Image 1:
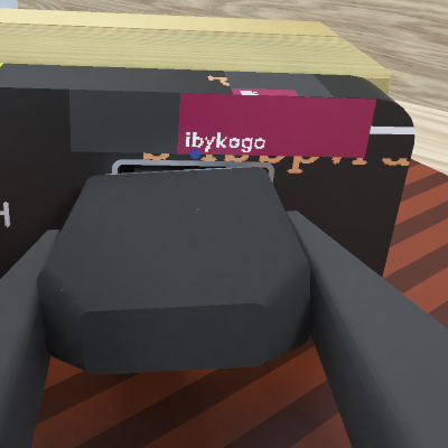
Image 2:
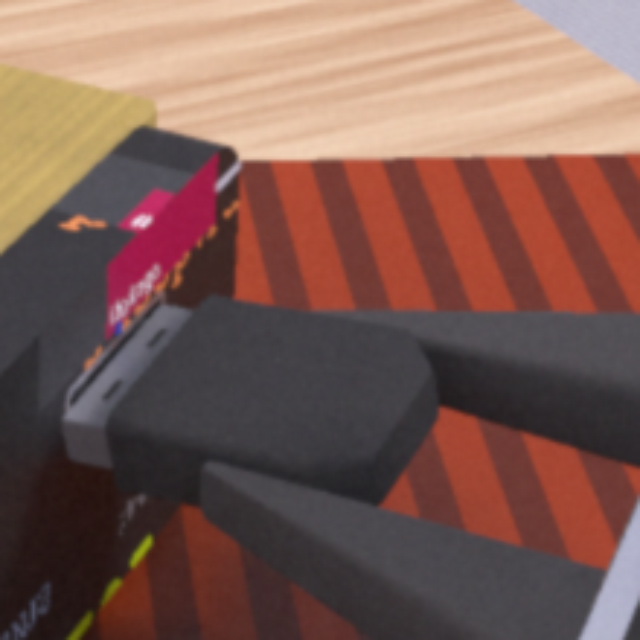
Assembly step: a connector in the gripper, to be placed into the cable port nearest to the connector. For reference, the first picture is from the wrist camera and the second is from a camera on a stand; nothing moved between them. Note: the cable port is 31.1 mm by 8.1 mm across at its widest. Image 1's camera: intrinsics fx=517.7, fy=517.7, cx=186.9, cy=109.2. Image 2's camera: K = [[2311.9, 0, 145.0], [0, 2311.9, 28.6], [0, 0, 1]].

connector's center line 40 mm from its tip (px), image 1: [175, 302]
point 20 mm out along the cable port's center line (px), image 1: [201, 241]
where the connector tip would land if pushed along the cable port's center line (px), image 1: [178, 183]
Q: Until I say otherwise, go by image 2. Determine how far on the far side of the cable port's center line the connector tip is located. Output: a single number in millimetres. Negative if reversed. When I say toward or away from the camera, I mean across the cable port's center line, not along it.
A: -2
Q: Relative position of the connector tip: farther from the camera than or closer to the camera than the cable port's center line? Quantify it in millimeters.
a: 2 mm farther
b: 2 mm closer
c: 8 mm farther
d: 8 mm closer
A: b
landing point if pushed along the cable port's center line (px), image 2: [107, 377]
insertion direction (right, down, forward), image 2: [-0.90, -0.21, 0.38]
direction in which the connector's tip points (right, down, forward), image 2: [-0.86, -0.09, 0.50]
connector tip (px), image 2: [116, 380]
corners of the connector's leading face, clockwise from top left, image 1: [102, 173], [253, 165], [254, 200], [105, 208]
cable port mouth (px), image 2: [116, 366]
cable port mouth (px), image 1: [193, 183]
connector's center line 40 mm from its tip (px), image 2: [359, 428]
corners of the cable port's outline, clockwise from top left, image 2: [161, 294], [160, 338], [68, 442], [69, 396]
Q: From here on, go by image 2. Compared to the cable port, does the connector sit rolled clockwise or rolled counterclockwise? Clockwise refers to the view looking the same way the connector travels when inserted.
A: counterclockwise
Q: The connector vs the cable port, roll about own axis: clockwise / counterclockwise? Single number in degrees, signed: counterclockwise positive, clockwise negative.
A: 6
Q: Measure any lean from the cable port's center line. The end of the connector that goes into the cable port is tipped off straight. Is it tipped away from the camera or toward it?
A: away
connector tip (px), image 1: [179, 187]
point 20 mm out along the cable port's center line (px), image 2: [238, 401]
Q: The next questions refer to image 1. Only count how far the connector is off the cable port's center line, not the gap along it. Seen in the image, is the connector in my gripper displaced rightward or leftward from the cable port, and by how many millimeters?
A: Leftward, 3 mm
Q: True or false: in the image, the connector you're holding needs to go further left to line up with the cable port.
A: False
